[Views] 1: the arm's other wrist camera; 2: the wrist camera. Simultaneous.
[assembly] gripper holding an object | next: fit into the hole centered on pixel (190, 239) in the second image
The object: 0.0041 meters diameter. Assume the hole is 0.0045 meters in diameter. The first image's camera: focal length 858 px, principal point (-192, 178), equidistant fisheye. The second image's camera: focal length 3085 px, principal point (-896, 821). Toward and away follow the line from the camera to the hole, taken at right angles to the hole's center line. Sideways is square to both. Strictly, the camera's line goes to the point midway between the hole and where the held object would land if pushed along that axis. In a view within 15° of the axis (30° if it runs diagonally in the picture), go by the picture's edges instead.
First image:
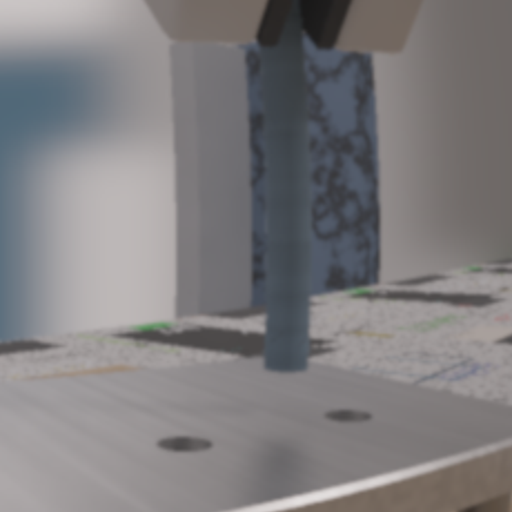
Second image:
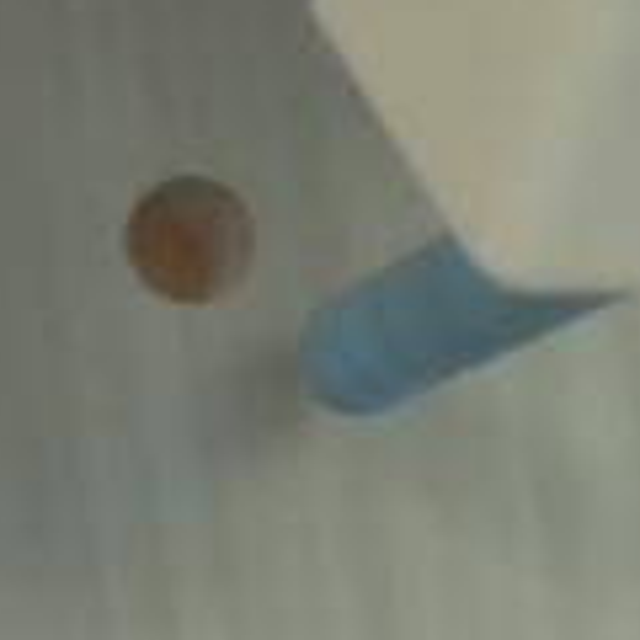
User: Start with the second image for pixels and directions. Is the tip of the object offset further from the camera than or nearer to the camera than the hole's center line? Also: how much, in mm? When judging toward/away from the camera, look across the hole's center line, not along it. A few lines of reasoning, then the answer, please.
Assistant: The second image: tip at (355, 355), hole at (190, 239)
The first image: tip at (285, 368), hole at (348, 415)
Let g be the gap along the axis, d the offset away from the second image's camera, and s the offset downward in the second image
s ≈ 6.2 mm
In the second image it looks 2.0 mm out along the axis: 0.41 g + 0.91 d - 0.06 s = 2.0
In the first image it looks 4.0 mm out along the axis: 0.97 g - 0.21 d + 0.09 s = 4.0
Solving: g = 3.7 mm, d = 0.9 mm
Answer: further, 0.9 mm
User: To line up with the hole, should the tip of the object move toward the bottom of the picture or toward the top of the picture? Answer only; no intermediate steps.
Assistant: up
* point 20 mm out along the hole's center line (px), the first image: (354, 179)
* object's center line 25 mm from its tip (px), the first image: (283, 82)
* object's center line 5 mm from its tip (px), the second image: (422, 320)
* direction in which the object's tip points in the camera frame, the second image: [-0.01, 0.07, 1.00]
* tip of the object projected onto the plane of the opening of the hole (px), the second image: (310, 379)
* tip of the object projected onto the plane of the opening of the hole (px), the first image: (283, 409)
